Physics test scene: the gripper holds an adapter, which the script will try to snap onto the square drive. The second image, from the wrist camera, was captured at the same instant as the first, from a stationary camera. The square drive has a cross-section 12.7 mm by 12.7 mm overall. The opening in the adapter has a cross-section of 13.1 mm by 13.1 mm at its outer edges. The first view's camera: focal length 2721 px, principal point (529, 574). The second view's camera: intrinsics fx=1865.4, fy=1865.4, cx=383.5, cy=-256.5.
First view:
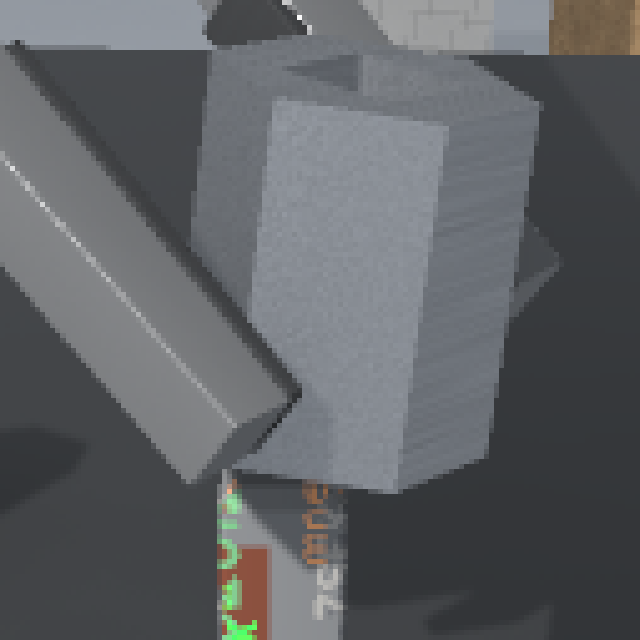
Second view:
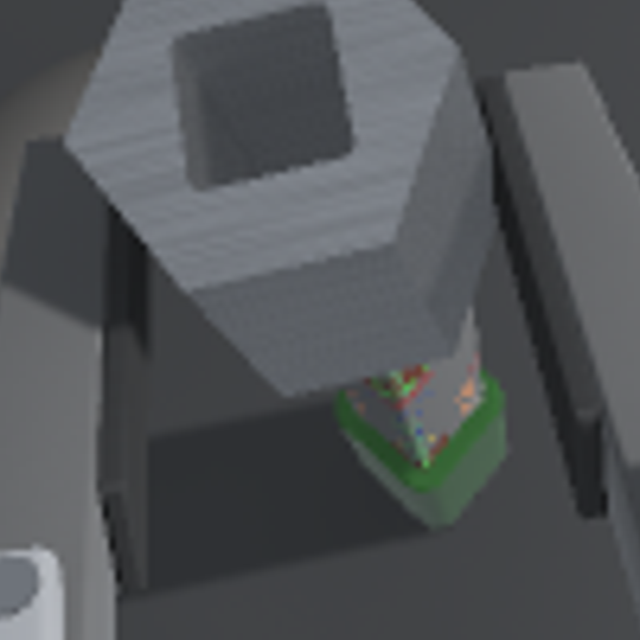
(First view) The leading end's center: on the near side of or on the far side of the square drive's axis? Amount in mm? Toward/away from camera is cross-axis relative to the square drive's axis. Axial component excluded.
0 mm
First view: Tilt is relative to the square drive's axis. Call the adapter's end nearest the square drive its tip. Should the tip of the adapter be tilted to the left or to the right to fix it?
The tip should be tilted to the right.
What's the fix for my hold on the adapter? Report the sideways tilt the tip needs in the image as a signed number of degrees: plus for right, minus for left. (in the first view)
6.1°
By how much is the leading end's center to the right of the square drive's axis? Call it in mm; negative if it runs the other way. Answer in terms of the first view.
+4
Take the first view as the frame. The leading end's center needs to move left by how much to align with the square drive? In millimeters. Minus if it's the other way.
+4
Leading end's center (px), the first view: (329, 432)
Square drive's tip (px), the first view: (283, 468)
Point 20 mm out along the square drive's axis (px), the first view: (285, 279)
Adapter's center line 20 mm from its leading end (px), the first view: (354, 241)
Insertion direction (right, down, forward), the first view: [-0.05, 0.91, 0.42]
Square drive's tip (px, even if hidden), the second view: (377, 276)
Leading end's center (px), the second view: (342, 231)
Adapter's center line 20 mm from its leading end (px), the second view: (301, 162)
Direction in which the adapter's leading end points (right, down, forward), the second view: [0.16, 0.51, 0.84]
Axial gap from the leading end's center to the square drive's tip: 4 mm
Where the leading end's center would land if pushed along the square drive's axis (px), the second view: (346, 242)
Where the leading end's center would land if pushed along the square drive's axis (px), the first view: (328, 471)
